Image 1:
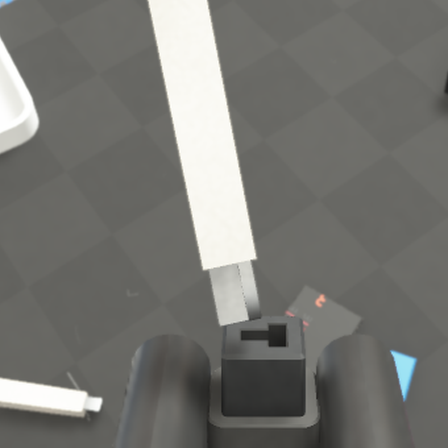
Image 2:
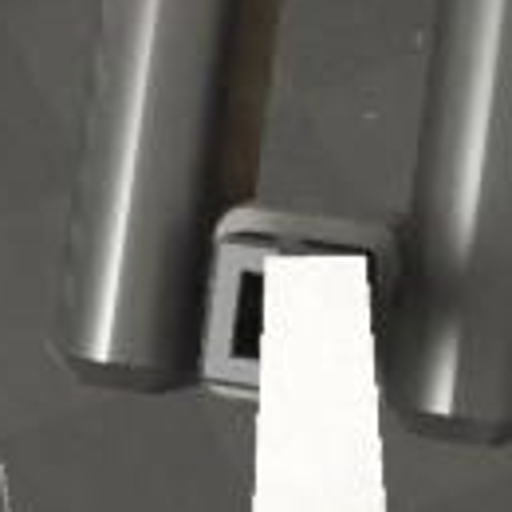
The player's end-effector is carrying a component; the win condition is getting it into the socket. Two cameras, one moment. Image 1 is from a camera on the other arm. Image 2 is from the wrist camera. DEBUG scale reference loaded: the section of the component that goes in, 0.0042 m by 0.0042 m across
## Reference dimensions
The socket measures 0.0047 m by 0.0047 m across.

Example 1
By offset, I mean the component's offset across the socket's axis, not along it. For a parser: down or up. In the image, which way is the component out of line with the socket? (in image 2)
up
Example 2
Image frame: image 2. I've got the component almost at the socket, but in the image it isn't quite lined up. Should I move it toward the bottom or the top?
bottom
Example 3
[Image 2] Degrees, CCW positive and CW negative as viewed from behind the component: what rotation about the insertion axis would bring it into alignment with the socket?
-6.3°
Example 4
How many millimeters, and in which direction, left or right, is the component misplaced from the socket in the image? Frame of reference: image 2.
2.7 mm, right
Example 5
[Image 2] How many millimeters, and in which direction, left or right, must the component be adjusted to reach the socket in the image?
2.7 mm, left
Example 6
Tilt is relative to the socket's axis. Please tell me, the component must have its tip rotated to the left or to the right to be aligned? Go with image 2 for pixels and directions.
To the right.
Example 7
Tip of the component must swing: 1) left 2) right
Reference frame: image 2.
2
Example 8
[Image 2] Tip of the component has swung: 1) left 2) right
1
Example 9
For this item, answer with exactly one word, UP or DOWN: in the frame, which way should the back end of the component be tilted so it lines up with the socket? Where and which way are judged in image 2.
UP
